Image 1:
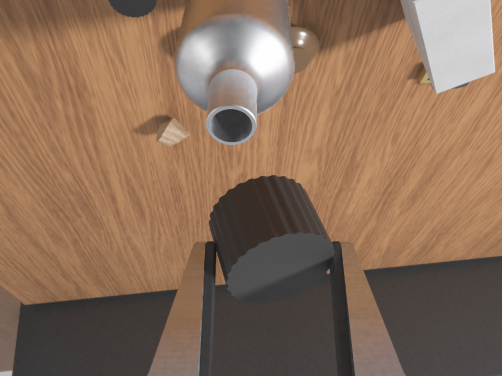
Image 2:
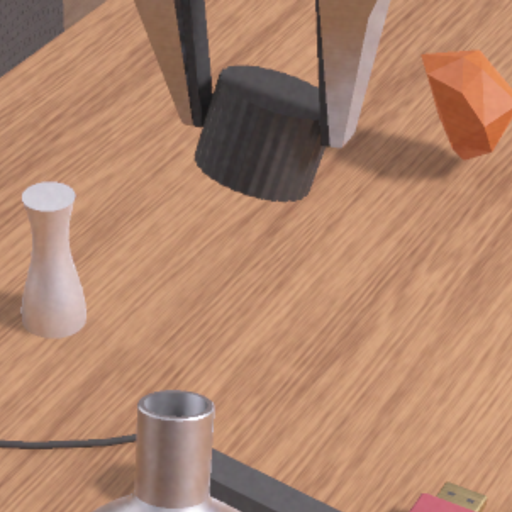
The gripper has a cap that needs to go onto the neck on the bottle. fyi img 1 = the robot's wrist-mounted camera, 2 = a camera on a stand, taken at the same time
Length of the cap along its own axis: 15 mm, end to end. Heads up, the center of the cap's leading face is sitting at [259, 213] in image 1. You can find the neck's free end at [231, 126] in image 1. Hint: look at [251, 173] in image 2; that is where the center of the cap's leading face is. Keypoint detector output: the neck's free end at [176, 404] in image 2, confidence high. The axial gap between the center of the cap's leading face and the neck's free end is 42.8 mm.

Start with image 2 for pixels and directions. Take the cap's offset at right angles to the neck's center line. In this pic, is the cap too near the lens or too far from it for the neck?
Too far

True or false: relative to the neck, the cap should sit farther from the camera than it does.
False

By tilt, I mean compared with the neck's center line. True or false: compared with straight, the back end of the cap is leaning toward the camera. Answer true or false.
true

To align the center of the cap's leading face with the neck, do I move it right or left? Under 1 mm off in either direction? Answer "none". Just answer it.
left

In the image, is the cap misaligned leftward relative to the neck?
No

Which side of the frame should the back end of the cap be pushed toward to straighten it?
Left
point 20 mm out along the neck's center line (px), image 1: [228, 173]
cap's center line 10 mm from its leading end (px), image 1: [273, 249]
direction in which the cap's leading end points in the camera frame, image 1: [-0.28, -0.68, 0.68]
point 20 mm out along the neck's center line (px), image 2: [181, 303]
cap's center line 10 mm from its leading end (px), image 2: [269, 120]
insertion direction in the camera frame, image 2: [-0.01, 0.86, 0.51]
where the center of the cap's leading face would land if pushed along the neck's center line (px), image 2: [236, 395]
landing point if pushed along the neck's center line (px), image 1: [257, 96]
